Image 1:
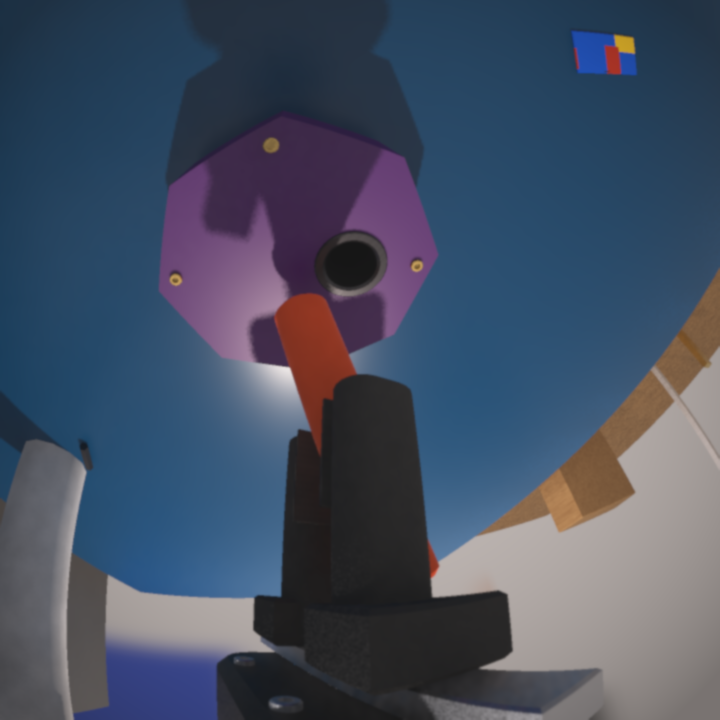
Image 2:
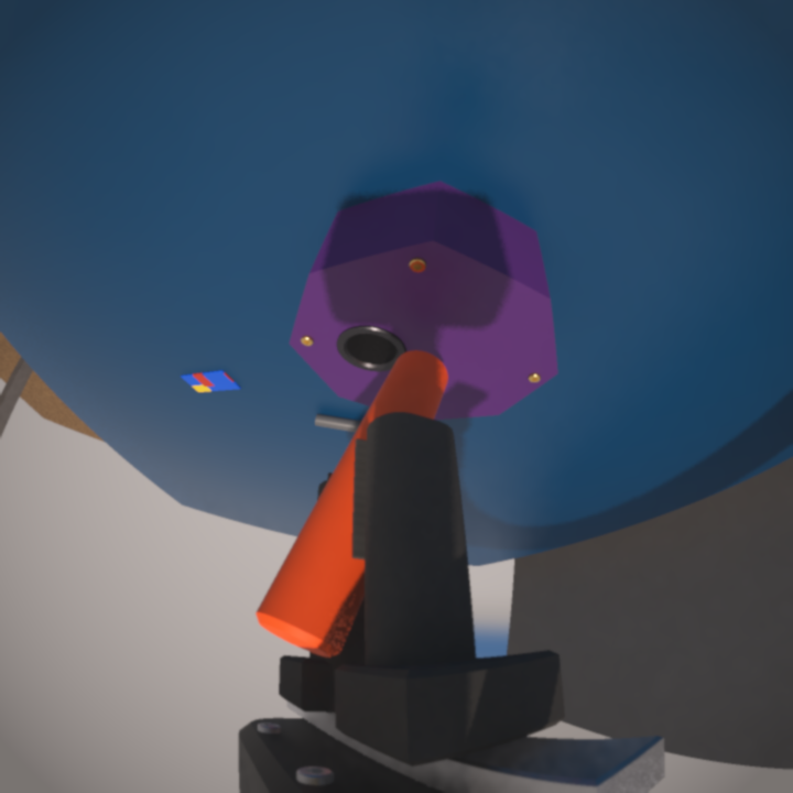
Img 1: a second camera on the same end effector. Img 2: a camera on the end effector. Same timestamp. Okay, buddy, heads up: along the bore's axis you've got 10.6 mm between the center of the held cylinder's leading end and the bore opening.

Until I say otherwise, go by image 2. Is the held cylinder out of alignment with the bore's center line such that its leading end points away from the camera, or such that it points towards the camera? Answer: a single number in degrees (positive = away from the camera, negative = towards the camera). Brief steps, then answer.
If it were straight, the held cylinder would be seen about 55° from end-on
It's seen about 39° from end-on
Its tail end leans 55 - 39 = 16° towards the camera, so its leading end points away from the camera
Answer: +16
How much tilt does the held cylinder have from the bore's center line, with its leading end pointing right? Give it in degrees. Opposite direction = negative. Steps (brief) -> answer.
Leading end at [422, 371]
50 mm back along its center line: [360, 503]
If it were straight, that would be at [401, 535]
The difference has a component of 47.3 px left
At about 4.26 px/mm, that's 47.3 / 4.26 = 11.1 mm
Its tail end leans asin(11.1 / 50) = 13° that way, so its leading end points right
Answer: +13
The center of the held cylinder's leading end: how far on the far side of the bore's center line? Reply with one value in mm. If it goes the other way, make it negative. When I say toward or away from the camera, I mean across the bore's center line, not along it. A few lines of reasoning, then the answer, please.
Image 2: leading end at [422, 371], bore at [370, 351]
Image 1: leading end at [299, 308], bore at [351, 266]
Let g be the gap along the axis, d the offset away from image 2's camera, and s the offset to the right in image 2
s ≈ 17.4 mm
In image 2 it looks 2.5 mm out along the axis: 0.81 g + 0.59 d - 0.05 s = 2.5
In image 1 it looks 7.0 mm out along the axis: 0.51 g - 0.8 d - 0.31 s = 7.0
Solving: g = 10.5 mm, d = -8.8 mm
Answer: -8.8
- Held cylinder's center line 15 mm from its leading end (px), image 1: [314, 348]
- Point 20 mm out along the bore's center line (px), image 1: [363, 300]
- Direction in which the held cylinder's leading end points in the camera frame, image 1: [-0.36, -0.83, 0.42]
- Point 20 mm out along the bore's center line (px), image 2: [360, 402]
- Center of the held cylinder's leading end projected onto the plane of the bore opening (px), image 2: [425, 344]
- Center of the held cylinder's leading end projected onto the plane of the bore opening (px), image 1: [298, 290]
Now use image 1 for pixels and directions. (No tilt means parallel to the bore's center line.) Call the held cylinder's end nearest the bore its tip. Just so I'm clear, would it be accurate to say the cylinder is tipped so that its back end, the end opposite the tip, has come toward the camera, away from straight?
No
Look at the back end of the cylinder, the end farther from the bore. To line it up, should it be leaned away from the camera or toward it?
Toward it
